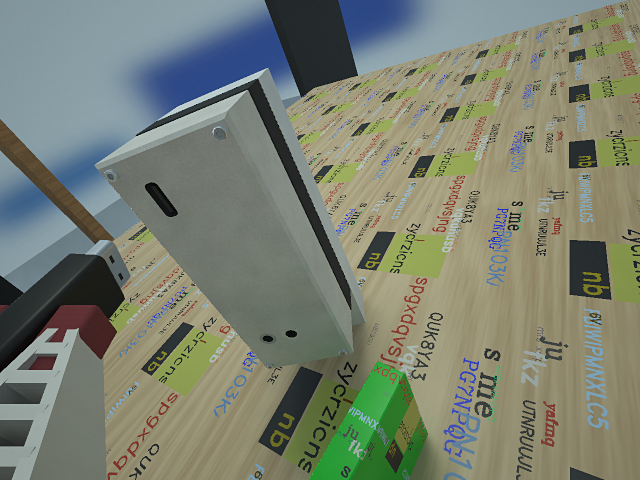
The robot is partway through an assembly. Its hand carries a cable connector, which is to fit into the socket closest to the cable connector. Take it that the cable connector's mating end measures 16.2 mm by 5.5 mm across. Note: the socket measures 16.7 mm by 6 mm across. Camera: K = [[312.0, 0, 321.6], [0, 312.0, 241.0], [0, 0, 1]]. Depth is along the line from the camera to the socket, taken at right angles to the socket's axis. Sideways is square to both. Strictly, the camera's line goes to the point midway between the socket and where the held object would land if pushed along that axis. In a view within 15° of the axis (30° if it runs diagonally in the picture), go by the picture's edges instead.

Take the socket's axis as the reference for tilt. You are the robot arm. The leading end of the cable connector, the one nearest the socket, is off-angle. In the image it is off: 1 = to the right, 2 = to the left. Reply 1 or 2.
1
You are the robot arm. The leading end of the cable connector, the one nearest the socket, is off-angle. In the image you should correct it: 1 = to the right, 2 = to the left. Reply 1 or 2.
2
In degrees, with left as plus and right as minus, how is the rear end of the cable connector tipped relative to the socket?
+3°
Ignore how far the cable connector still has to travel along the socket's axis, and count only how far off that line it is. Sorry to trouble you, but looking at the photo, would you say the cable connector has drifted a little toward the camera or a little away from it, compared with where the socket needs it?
away
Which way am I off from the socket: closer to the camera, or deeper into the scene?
Deeper into the scene.
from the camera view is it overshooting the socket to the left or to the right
to the right
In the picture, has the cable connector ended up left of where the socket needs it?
No
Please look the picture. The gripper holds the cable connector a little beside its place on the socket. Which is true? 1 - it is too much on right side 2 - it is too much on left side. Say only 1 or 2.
1
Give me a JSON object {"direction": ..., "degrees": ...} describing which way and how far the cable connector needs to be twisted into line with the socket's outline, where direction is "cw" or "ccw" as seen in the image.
{"direction": "ccw", "degrees": 20}
